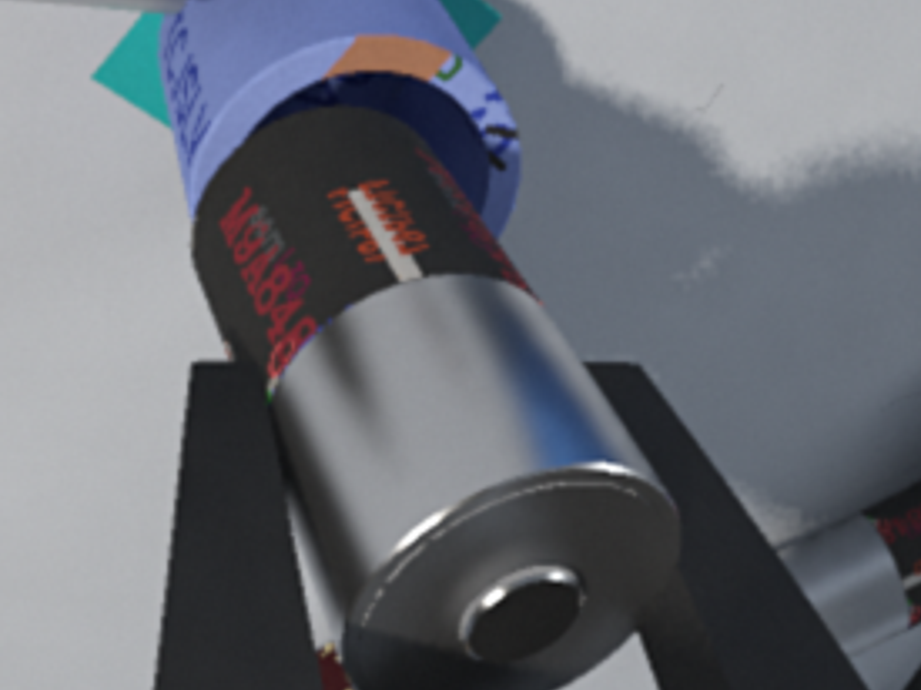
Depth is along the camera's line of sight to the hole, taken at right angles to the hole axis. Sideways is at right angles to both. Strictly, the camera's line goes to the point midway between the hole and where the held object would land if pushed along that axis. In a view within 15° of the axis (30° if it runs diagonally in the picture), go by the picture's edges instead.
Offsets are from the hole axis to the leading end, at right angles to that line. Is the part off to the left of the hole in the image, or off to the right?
It's off to the left.
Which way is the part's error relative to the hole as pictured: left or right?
Left
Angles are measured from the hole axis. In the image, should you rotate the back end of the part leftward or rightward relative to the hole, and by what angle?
Leftward, 6°
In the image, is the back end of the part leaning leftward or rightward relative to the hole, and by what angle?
Rightward, 6°
